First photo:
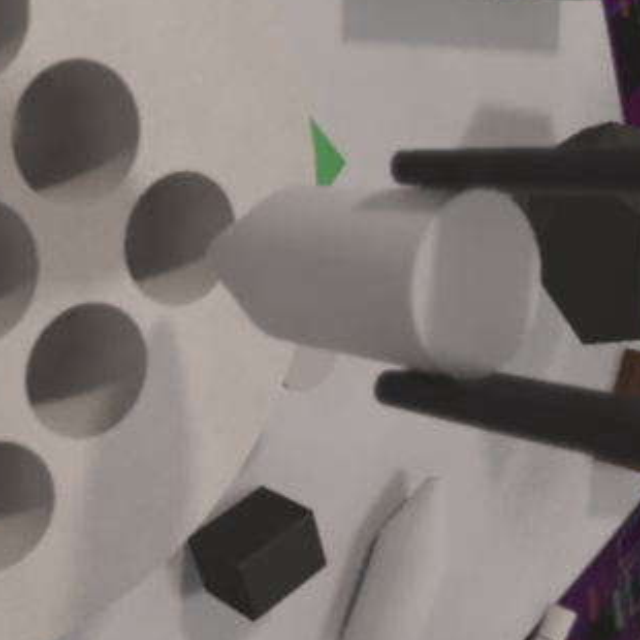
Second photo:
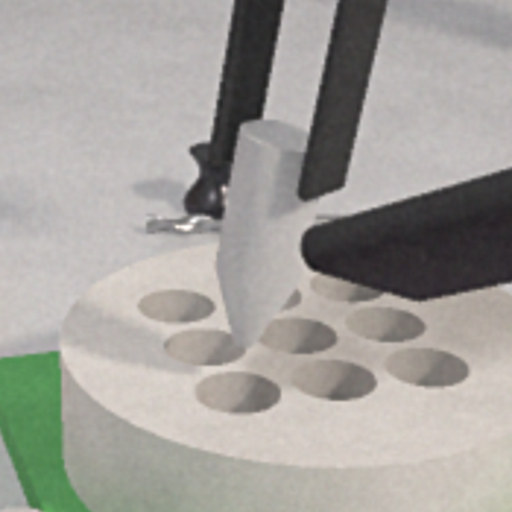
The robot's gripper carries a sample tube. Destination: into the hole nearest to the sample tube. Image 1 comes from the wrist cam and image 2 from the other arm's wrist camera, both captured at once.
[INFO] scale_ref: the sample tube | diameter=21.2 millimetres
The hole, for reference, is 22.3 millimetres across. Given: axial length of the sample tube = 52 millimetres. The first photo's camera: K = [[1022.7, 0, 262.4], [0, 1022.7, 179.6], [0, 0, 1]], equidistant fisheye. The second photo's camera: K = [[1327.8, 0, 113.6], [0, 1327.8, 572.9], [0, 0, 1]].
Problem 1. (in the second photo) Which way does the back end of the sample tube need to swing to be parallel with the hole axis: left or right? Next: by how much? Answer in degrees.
Left, 7°

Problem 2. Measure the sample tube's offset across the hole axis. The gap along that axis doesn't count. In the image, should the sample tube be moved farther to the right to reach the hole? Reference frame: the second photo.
No

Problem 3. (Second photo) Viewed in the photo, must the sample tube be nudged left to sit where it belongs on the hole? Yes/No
Yes

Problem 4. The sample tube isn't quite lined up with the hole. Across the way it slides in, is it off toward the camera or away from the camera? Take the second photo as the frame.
away

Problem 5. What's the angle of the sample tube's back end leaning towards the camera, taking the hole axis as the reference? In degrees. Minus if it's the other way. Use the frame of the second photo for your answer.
-1
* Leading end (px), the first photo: (221, 254)
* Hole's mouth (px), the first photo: (182, 239)
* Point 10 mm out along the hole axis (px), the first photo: (219, 249)
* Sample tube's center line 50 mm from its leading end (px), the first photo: (466, 283)
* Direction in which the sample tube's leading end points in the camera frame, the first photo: [-0.58, -0.01, 0.81]
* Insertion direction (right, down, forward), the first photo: [-0.64, -0.11, 0.76]
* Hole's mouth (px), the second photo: (237, 392)
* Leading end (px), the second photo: (243, 343)
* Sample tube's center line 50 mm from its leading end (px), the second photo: (283, 144)
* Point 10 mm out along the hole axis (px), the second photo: (239, 357)
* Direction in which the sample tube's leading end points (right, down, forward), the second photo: [-0.13, 0.80, 0.58]
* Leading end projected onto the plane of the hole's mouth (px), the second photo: (240, 388)
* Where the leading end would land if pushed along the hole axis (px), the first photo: (171, 241)

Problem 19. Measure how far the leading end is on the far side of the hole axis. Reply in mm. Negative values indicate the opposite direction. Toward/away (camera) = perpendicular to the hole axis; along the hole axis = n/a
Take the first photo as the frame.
-1.9

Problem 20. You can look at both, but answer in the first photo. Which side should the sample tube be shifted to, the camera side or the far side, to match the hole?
The far side, 1.9 mm.
